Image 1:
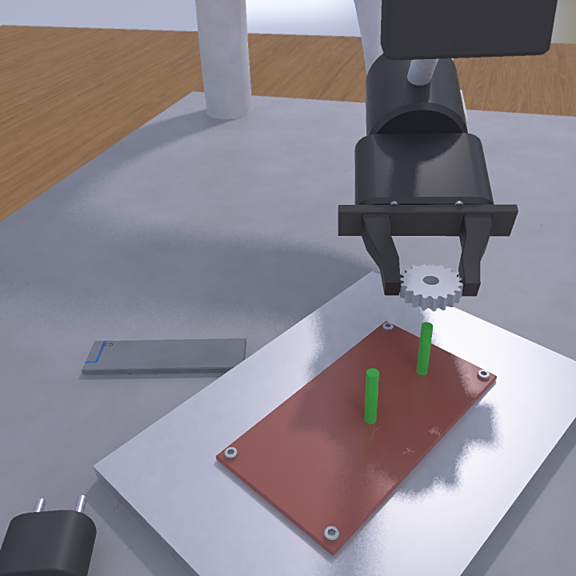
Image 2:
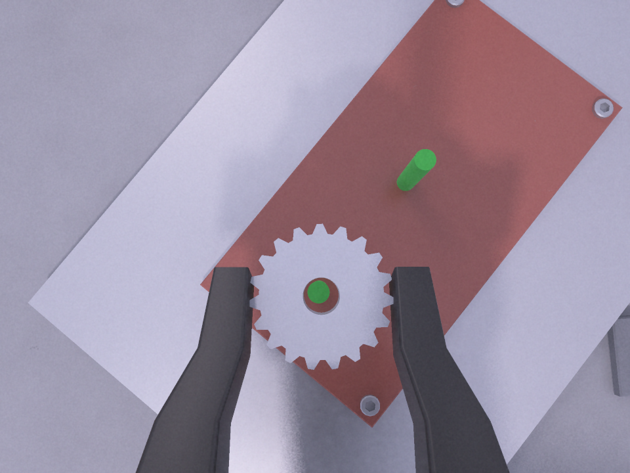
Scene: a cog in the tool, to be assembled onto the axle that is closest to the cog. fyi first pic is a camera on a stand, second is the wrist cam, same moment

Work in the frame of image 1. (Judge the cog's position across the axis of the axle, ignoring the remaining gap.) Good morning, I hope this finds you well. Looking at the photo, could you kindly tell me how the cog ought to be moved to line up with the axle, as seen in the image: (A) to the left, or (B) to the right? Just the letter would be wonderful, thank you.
B
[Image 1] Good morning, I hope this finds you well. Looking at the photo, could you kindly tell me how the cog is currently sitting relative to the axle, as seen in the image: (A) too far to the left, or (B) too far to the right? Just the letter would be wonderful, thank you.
A
